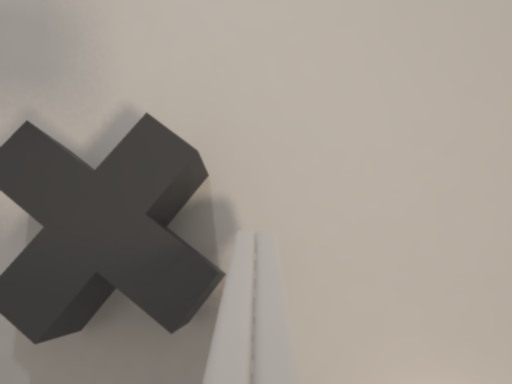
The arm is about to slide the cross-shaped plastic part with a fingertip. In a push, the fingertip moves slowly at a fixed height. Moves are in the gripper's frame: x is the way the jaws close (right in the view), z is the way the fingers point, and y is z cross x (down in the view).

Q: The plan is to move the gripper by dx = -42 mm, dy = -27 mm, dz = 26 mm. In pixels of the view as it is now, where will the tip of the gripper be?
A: [125, 118]

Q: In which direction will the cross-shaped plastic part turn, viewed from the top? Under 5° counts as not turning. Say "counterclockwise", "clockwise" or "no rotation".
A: counterclockwise
